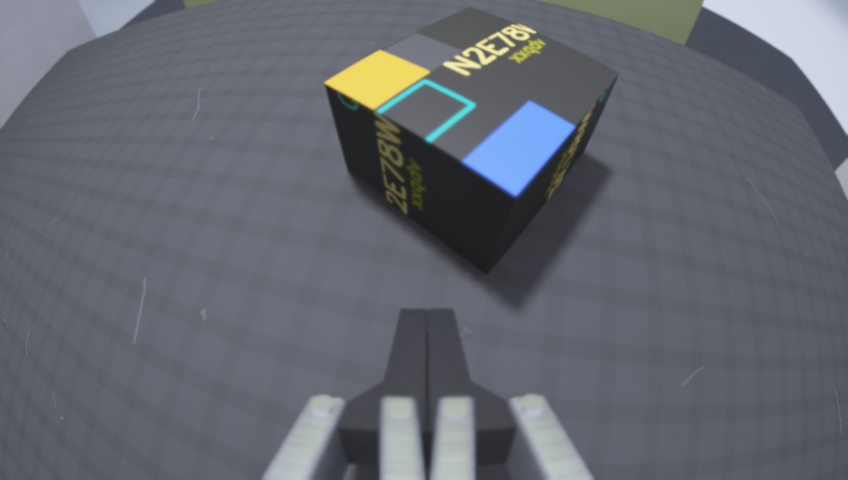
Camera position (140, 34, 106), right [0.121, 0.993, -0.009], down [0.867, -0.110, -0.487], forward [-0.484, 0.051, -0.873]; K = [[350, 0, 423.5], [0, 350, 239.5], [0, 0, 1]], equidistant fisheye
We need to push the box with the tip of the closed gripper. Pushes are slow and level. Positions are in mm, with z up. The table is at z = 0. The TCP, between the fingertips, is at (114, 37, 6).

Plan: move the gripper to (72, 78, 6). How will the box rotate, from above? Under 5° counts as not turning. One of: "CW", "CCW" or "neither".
CCW
